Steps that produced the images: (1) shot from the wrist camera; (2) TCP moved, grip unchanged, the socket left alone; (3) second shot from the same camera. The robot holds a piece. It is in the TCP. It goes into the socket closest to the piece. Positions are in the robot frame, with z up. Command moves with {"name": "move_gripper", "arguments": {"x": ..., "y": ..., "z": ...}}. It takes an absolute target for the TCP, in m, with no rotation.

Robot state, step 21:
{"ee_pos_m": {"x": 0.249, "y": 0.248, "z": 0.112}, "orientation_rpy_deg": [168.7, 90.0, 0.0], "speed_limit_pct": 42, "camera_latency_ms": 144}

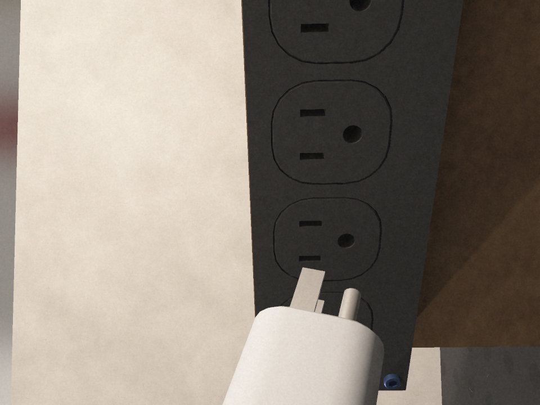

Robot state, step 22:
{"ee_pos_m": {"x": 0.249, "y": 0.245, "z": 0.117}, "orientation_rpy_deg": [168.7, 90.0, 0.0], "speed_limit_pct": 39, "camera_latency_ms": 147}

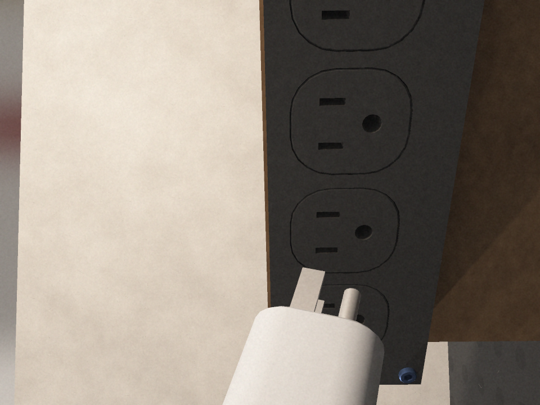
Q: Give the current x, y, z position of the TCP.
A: {"x": 0.249, "y": 0.245, "z": 0.117}
